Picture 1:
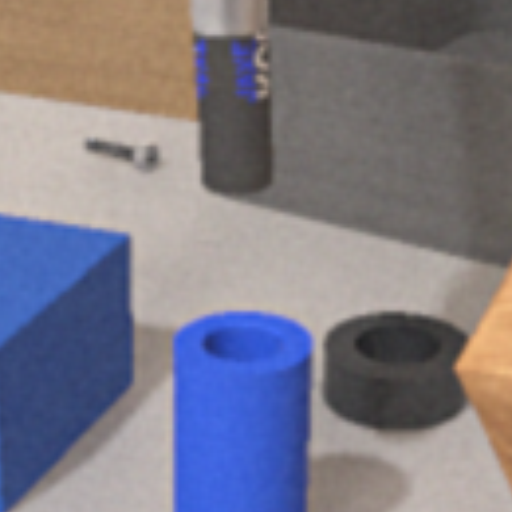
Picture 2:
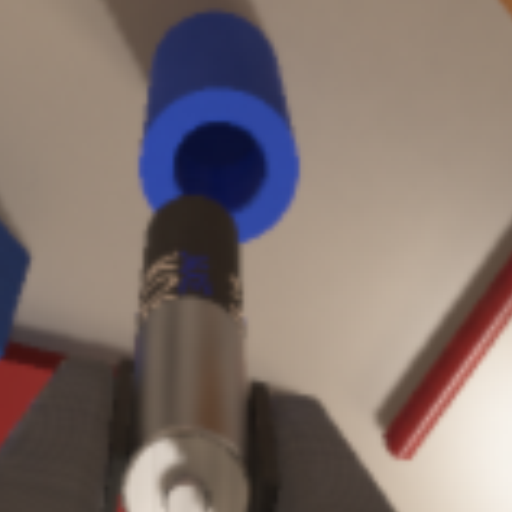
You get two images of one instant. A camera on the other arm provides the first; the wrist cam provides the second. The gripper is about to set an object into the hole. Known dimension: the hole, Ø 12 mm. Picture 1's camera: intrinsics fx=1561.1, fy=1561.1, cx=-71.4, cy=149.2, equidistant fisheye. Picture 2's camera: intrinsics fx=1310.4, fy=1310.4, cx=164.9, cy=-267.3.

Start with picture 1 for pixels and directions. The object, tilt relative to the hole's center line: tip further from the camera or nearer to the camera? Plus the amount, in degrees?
1 deg further
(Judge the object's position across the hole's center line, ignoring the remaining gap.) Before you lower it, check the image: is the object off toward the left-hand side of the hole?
Yes
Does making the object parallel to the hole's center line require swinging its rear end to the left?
no
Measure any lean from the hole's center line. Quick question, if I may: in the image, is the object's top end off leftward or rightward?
It is off 2° leftward.
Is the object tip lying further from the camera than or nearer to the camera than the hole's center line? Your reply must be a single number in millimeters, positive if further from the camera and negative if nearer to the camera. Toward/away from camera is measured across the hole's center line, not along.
+3.3
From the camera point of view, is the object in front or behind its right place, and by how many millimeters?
Behind, 3.3 mm
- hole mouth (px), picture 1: (243, 341)
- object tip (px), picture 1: (237, 183)
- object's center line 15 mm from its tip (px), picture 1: (233, 83)
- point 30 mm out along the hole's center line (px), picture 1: (243, 148)
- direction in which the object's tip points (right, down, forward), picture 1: [0.11, 0.94, 0.33]
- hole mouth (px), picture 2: (219, 167)
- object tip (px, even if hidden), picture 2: (192, 238)
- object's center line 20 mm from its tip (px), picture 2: (190, 332)
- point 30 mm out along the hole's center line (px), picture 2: (223, 270)
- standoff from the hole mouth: 23.6 mm
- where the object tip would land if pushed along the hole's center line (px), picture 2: (193, 162)
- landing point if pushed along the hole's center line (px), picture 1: (237, 331)
